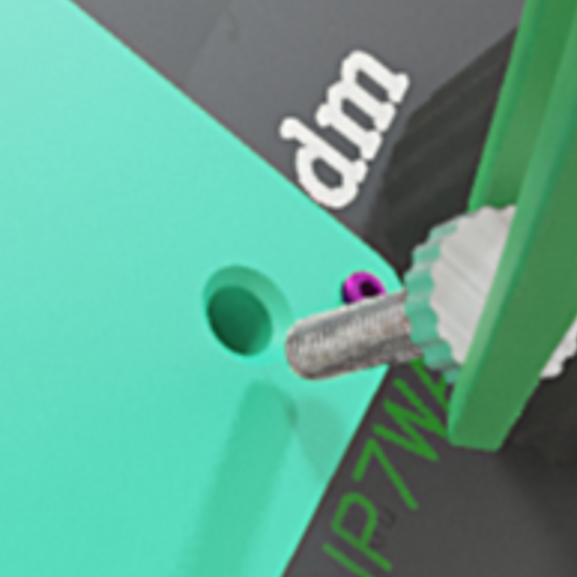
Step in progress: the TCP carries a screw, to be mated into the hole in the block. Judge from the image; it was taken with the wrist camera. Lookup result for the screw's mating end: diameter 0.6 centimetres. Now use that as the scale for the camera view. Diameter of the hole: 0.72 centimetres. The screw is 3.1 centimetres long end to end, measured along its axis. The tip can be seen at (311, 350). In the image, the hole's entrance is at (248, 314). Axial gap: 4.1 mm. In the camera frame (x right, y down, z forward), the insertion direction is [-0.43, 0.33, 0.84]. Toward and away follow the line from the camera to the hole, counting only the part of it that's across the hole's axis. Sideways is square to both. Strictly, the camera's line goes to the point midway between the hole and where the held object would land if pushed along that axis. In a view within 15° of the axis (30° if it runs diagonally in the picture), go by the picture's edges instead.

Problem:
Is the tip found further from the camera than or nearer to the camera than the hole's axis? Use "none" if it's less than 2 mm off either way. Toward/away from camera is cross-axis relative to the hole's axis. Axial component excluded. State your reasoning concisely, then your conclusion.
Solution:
Tip at (311, 350), hole at (248, 314)
Gap along the axis ≈ 4.1 mm
Pushed straight in, it lands at (286, 367)
Its miss has a component of 0.1 px further from the camera
Scale that way ≈ 8.21 px/mm
Offset = 0.1 / 8.21 = 0.0 mm
Answer: none
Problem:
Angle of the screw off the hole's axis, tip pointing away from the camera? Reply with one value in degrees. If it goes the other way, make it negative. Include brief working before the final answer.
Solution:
Tip at (311, 350)
20 mm back along its center line: (430, 317)
If it were straight, that would be at (445, 257)
The difference has a component of 40.0 px nearer to the camera
At about 8.63 px/mm, that's 40.0 / 8.63 = 4.6 mm
Its back end leans asin(4.6 / 20) = 13° that way, so its tip points further from the camera
Answer: 13
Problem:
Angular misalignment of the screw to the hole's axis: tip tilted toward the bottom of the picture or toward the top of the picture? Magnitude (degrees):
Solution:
10 degrees up
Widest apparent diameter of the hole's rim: 78 px
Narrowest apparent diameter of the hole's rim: 59 px
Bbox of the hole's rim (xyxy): [214, 279, 281, 351]
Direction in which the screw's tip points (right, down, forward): [-0.35, 0.07, 0.93]
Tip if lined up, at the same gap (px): (272, 296)
